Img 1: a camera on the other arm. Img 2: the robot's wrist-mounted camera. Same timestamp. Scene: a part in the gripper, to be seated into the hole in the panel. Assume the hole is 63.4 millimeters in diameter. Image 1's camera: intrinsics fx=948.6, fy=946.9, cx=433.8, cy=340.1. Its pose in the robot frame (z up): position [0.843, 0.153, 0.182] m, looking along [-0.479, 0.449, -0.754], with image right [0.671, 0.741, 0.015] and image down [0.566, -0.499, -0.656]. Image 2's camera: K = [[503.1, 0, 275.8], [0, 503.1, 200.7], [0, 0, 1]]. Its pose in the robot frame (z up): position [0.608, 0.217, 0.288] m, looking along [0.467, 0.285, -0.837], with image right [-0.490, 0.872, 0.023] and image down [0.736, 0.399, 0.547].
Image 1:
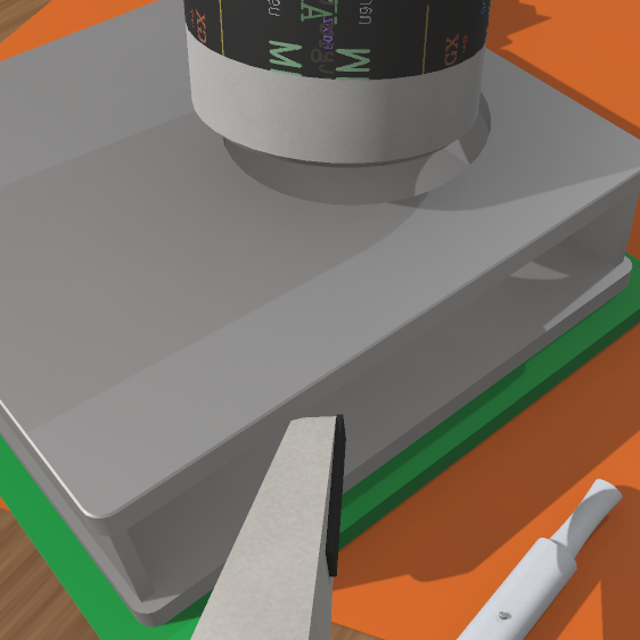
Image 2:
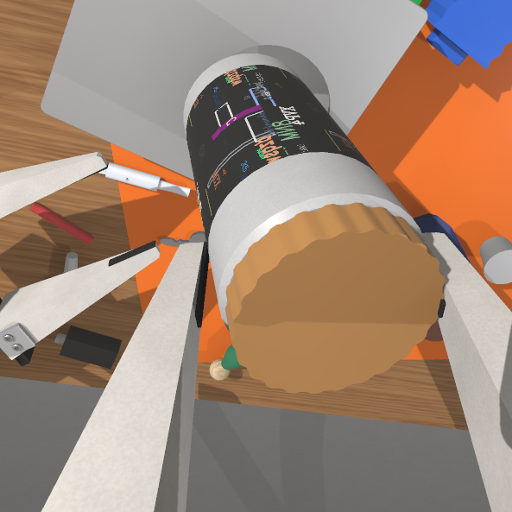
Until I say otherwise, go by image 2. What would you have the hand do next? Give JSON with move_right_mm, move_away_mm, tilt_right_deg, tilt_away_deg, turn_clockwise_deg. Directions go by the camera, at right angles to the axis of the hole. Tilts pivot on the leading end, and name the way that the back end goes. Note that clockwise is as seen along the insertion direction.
{"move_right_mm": 10.3, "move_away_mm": -0.3, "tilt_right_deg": -12, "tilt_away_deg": 0, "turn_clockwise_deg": 0}
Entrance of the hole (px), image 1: [356, 116]
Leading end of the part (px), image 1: [337, 105]
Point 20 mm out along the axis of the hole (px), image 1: [352, 41]
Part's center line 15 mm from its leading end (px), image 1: [338, 39]
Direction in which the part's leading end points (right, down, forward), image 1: [-0.08, 0.79, 0.61]
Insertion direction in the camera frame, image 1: [-0.02, 0.66, 0.75]
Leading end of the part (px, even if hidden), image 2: [247, 115]
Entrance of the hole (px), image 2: [268, 107]
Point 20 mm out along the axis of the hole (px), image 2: [268, 124]
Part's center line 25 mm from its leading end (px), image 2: [257, 137]
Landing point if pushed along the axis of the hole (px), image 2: [247, 107]
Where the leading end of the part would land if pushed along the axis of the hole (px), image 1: [340, 141]
